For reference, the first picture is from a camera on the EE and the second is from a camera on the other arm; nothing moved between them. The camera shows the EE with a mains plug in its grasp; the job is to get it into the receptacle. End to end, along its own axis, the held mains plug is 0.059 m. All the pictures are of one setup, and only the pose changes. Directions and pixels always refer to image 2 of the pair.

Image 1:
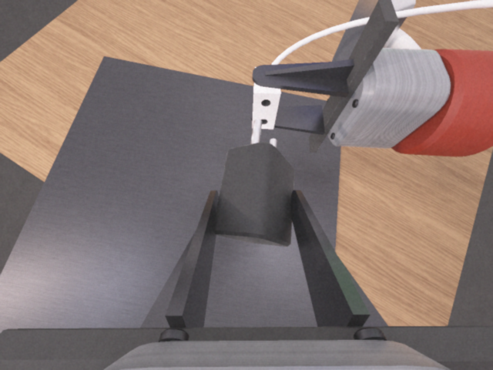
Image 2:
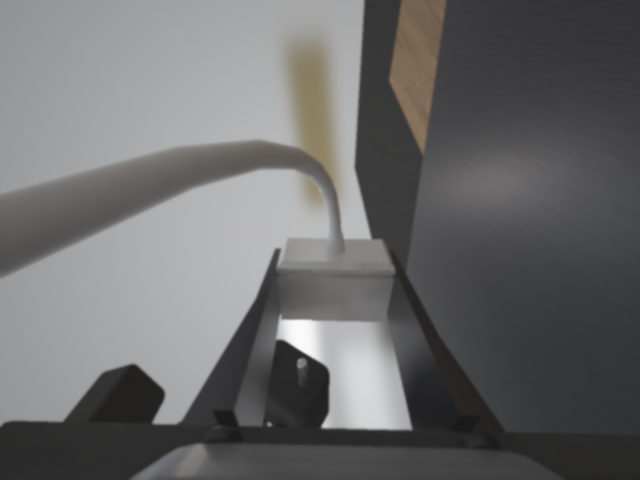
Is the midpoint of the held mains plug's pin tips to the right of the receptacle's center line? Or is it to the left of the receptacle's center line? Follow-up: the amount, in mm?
19 mm left

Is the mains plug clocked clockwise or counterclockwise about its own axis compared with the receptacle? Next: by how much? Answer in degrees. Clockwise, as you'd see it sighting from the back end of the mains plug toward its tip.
31.8 deg counterclockwise

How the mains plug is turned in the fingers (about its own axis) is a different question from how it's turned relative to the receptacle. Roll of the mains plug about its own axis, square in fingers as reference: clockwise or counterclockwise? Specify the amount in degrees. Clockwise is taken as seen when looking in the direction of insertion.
32.0 deg counterclockwise

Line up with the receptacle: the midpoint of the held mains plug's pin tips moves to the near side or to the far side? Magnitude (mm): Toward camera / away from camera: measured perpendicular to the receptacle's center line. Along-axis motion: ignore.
2 mm to the near side

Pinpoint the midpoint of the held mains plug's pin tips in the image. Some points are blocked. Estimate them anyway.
[284, 351]

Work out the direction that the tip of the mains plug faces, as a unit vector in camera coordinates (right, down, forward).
[-0.02, -0.82, -0.58]

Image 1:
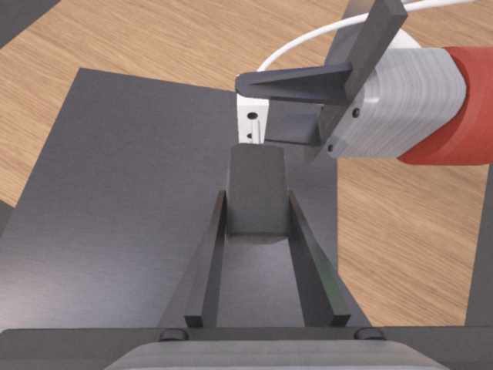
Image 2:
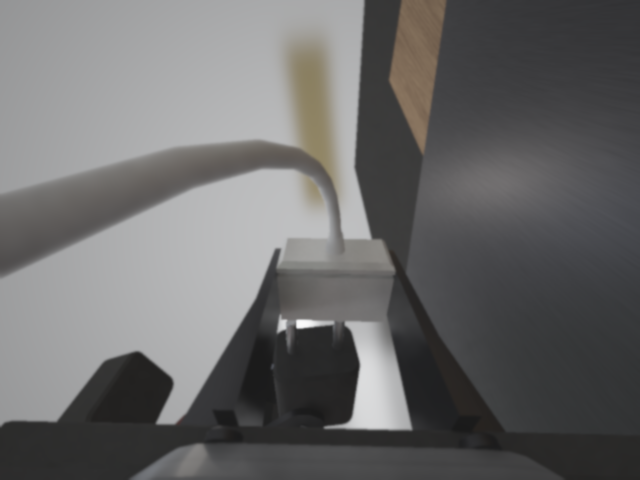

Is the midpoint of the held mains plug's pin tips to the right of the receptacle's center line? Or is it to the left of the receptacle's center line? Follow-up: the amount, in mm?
6 mm left

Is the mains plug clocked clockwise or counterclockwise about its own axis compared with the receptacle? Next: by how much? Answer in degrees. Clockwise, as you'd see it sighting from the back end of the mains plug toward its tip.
7.9 deg clockwise

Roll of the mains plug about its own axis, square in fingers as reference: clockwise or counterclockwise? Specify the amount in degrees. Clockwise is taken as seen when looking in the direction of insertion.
7.9 deg clockwise

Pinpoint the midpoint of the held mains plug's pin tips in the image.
[315, 319]

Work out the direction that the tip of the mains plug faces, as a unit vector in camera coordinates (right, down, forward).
[0.01, -0.86, -0.51]

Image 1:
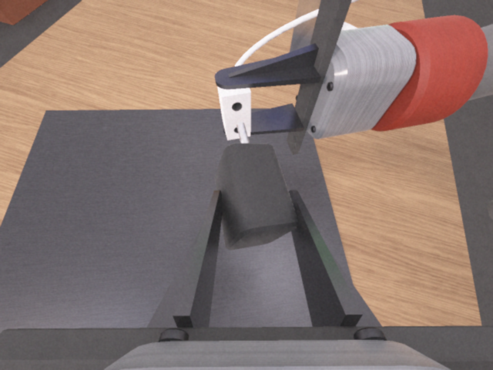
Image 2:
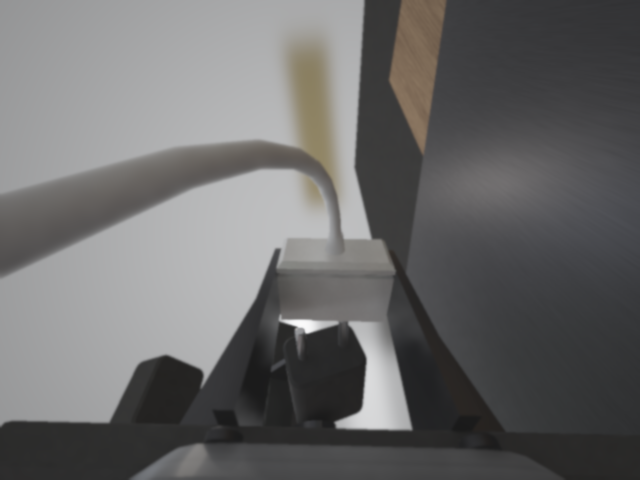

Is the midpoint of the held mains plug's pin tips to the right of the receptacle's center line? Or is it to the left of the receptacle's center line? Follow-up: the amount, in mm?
4 mm left

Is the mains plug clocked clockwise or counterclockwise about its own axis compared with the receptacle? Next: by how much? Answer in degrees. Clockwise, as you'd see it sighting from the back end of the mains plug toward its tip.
18.1 deg clockwise

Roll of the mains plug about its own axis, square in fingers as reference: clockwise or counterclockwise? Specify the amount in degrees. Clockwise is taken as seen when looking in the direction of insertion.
18.0 deg clockwise

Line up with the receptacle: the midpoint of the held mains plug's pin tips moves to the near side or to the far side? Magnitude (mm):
4 mm to the near side

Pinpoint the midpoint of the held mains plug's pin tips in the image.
[322, 324]

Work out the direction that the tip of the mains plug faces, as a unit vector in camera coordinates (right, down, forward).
[-0.04, -0.85, -0.52]

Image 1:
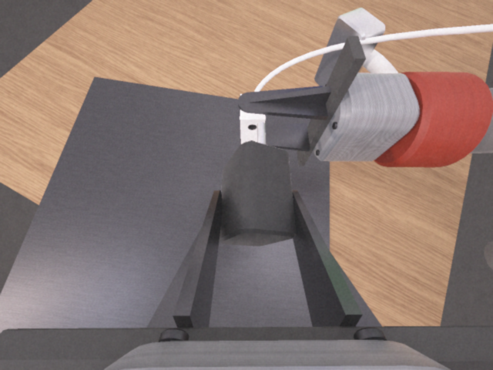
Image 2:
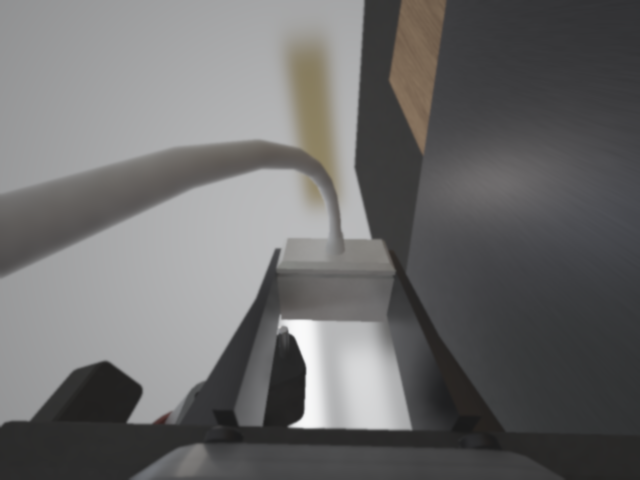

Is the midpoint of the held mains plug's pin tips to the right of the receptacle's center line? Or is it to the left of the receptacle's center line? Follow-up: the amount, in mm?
28 mm left

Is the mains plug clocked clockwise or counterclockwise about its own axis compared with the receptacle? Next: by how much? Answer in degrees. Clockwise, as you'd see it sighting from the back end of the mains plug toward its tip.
23.9 deg clockwise

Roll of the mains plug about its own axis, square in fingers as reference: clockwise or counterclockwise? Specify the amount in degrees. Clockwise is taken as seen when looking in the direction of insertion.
23.9 deg clockwise

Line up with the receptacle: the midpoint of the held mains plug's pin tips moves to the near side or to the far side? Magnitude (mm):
4 mm to the near side

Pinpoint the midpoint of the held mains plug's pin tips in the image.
[261, 335]

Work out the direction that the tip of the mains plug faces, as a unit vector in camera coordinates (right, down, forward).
[0.05, -0.85, -0.52]

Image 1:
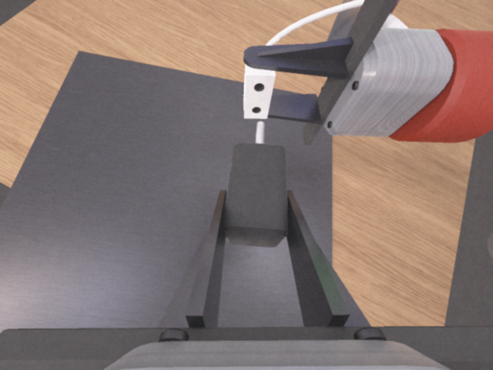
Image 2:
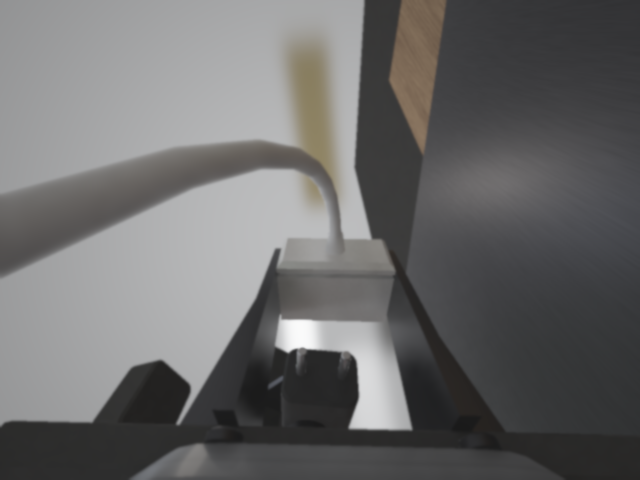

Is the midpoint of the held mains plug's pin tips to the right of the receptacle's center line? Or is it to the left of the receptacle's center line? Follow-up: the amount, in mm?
2 mm left

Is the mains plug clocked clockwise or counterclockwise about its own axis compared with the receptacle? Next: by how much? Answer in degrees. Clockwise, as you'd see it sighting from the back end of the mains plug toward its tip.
2.3 deg counterclockwise

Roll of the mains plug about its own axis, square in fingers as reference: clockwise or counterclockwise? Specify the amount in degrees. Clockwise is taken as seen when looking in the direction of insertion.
0.1 deg clockwise

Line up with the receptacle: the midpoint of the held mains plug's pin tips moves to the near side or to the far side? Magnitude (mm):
0 mm

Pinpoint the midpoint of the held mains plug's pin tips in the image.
[324, 352]

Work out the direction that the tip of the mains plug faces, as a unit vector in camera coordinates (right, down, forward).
[0.07, -0.81, -0.58]
